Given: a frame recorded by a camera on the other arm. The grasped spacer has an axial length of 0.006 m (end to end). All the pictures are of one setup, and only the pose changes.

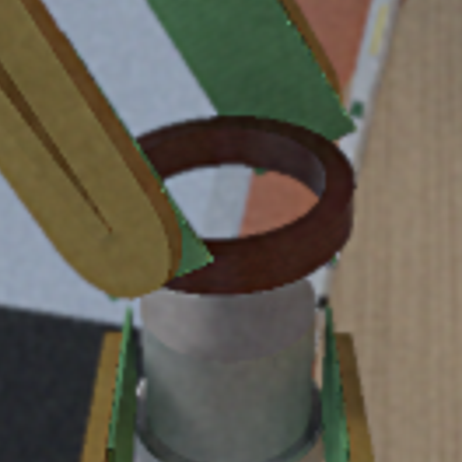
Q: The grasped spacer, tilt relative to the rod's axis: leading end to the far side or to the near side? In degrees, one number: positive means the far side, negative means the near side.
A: -1

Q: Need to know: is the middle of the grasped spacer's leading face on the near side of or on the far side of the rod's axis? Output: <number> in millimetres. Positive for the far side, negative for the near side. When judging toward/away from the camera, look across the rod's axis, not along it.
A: 0

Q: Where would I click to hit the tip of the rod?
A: x=228, y=300

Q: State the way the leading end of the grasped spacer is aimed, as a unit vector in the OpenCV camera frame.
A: [0.04, 0.81, 0.59]

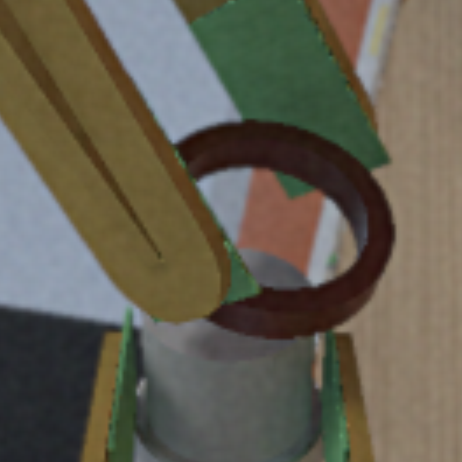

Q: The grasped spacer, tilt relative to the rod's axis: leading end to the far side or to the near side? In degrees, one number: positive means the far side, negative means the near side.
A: +13

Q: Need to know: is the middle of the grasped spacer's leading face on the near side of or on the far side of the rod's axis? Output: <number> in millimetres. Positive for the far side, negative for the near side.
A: +3

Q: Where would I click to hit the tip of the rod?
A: x=228, y=300

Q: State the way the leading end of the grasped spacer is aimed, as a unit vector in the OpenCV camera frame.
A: [-0.17, 0.62, 0.77]

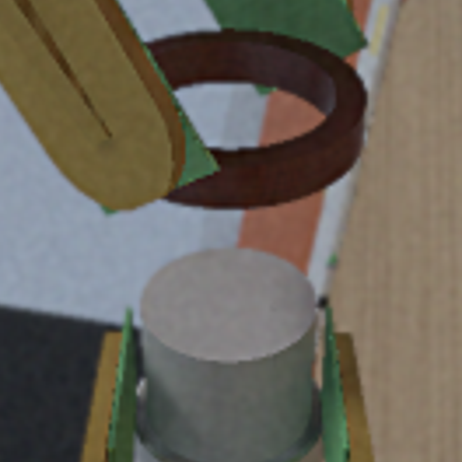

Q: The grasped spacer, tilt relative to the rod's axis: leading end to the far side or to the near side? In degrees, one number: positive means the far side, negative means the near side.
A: 0

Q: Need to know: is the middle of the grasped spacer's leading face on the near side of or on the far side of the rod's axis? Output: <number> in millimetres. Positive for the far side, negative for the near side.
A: 0

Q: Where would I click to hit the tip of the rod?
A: x=228, y=300

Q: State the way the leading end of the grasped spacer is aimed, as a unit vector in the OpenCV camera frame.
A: [-0.01, 0.79, 0.61]

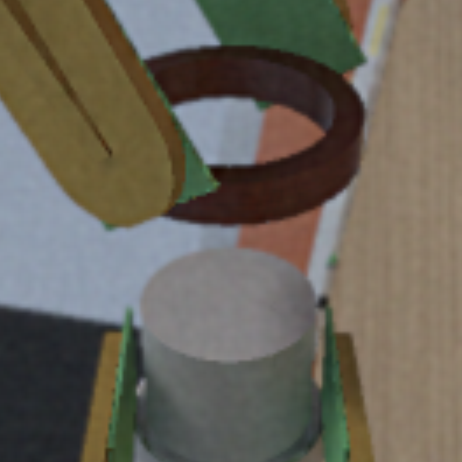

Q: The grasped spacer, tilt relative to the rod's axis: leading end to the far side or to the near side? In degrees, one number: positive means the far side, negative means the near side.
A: 0

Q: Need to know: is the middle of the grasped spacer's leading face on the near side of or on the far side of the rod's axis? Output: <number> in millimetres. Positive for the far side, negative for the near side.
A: 0

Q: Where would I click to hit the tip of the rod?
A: x=228, y=300

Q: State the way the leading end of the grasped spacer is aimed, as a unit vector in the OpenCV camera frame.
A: [0.00, 0.79, 0.61]

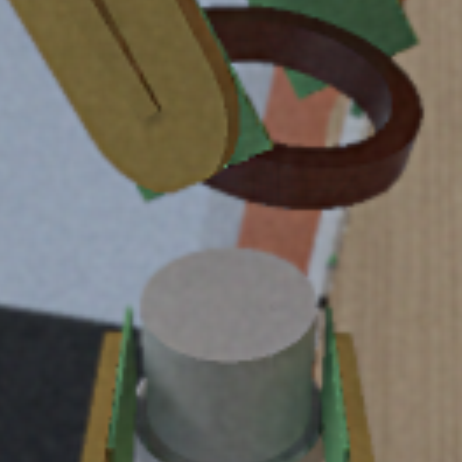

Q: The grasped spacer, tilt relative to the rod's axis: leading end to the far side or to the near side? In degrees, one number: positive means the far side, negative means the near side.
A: +3

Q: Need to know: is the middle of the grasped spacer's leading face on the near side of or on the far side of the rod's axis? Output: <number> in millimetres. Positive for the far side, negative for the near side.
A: -4

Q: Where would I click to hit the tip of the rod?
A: x=228, y=300

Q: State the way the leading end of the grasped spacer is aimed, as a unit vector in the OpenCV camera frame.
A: [-0.19, 0.74, 0.64]

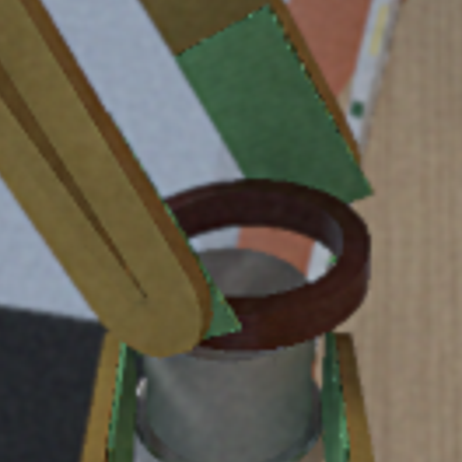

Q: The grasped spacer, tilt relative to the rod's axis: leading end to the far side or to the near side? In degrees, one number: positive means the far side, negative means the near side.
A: -4

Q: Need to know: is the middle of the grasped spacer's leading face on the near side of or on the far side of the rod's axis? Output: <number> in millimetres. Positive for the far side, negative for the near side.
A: +1

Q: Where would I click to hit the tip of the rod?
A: x=228, y=300

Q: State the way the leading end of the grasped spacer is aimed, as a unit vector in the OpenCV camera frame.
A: [0.04, 0.83, 0.55]

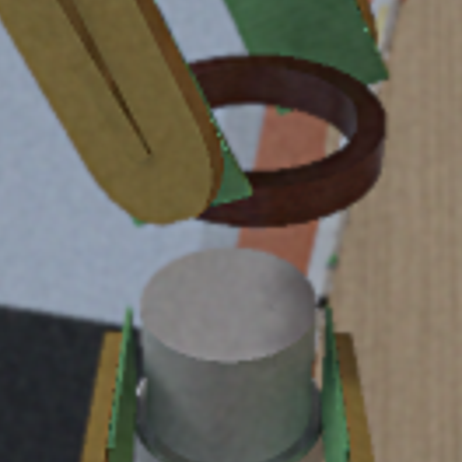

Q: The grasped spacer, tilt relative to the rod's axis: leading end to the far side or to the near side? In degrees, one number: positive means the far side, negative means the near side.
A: 0

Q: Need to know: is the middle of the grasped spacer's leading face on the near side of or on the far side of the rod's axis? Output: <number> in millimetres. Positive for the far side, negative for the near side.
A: +4

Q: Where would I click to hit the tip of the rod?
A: x=228, y=300

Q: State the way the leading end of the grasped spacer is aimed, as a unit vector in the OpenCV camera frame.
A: [0.00, 0.79, 0.61]

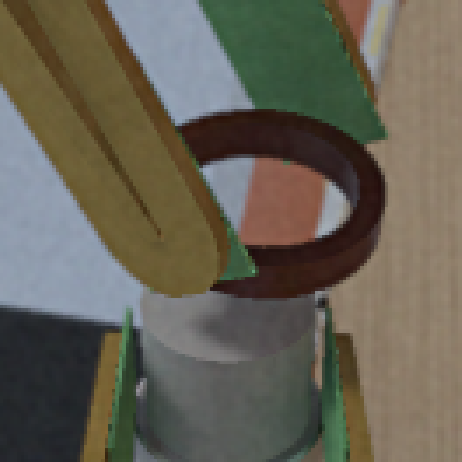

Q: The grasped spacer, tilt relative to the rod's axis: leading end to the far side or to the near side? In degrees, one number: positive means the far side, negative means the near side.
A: +5

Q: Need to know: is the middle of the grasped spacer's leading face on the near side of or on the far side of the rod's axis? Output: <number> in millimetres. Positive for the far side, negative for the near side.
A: +6

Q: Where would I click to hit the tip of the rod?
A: x=228, y=300

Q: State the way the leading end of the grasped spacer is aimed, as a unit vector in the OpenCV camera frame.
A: [-0.04, 0.73, 0.68]
